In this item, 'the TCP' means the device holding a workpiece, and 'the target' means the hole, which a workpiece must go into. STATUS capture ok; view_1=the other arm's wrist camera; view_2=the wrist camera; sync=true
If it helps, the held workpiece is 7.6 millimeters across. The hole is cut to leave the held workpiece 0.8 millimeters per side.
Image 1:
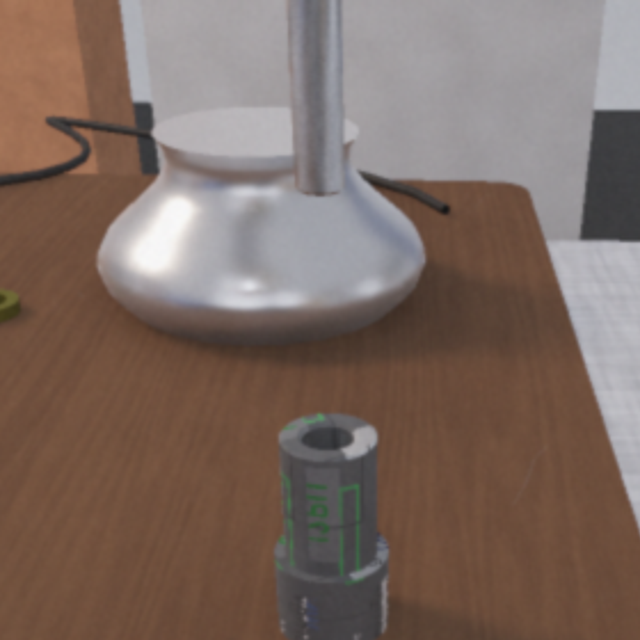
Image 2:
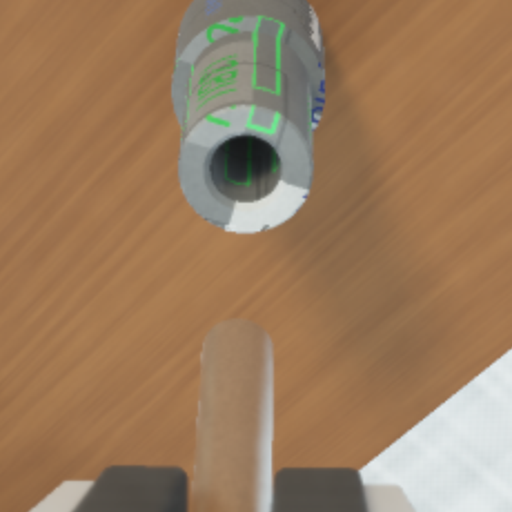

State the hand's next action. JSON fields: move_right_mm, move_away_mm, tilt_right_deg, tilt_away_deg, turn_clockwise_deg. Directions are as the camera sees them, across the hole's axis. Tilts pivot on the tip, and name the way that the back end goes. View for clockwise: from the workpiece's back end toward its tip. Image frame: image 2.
{"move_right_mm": 0.2, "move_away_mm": 0.0, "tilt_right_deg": 0, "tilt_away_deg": 0, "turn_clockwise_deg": 0}
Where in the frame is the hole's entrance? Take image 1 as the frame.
[328, 435]
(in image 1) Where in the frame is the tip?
[319, 189]
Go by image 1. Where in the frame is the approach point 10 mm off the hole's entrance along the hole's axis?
[326, 382]
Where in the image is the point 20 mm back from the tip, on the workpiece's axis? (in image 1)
[315, 45]
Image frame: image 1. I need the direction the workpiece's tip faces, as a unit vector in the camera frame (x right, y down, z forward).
[-0.02, 0.82, 0.57]
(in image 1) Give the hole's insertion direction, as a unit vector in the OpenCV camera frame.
[-0.02, 0.82, 0.57]
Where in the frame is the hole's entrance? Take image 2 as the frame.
[245, 172]
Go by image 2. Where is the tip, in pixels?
[237, 346]
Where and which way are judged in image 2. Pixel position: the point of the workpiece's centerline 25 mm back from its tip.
[232, 483]
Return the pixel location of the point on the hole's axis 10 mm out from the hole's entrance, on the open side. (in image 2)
[244, 208]
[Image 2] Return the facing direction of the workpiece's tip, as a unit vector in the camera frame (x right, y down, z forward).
[0.02, -0.67, 0.75]
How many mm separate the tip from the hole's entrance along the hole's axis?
42.1 mm
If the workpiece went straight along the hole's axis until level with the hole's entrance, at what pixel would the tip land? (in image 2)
[244, 171]
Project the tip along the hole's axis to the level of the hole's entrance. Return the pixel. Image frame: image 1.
[327, 435]
